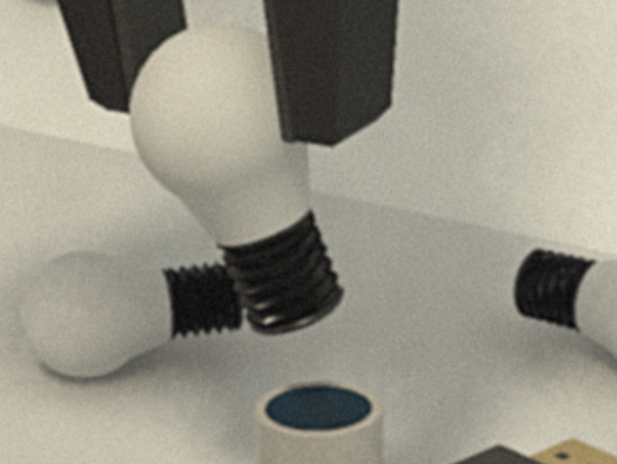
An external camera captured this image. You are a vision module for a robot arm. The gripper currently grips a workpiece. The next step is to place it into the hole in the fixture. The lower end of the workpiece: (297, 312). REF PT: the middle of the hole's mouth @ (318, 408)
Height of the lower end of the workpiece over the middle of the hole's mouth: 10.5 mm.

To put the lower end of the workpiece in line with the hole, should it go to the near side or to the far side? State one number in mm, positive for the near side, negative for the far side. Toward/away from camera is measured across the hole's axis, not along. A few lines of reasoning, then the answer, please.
Leading end at (297, 312), hole at (318, 408)
Gap along the axis ≈ 10.5 mm
Pushed straight in, it lands at (300, 394)
Its miss has a component of 14.4 px to the far side
Scale that way ≈ 3.63 px/mm
Offset = 14.4 / 3.63 = 4.0 mm
Answer: 4.0
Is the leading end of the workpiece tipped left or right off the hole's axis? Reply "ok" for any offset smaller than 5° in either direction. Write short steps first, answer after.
Leading end at (297, 312)
30 mm back along its center line: (204, 74)
If it were straight, that would be at (290, 58)
The difference has a component of 86.4 px left
At about 9.13 px/mm, that's 86.4 / 9.13 = 9.5 mm
Its back end leans asin(9.5 / 30) = 18° that way, so its leading end points right
Answer: Right
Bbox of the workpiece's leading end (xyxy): [251, 287, 344, 337]
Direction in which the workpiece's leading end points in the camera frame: [0.34, 0.84, 0.43]
